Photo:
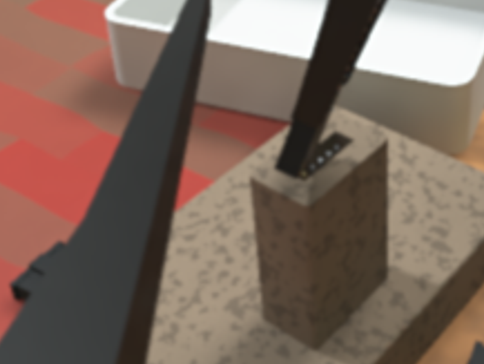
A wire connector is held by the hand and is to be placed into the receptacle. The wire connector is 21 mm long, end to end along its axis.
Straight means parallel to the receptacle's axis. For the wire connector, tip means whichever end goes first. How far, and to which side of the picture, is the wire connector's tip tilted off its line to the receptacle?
21° to the left
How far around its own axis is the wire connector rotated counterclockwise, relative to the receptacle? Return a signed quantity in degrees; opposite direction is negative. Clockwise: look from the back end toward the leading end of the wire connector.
+22
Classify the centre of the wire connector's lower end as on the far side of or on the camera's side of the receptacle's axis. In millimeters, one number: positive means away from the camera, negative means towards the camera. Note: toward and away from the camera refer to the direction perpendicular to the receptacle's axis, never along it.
-7.0
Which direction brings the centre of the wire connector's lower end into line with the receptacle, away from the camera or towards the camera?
Away
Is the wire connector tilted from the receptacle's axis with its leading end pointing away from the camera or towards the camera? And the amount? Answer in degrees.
Towards, 5°
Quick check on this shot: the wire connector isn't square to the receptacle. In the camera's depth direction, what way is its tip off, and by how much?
Toward the camera, 5°
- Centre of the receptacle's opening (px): (320,155)
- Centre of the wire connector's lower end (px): (297,155)
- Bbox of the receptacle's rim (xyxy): [284, 130, 354, 181]
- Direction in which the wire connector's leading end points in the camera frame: [-0.35, 0.85, 0.39]
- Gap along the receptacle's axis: 6.0 mm
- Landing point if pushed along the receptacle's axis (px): (298,176)
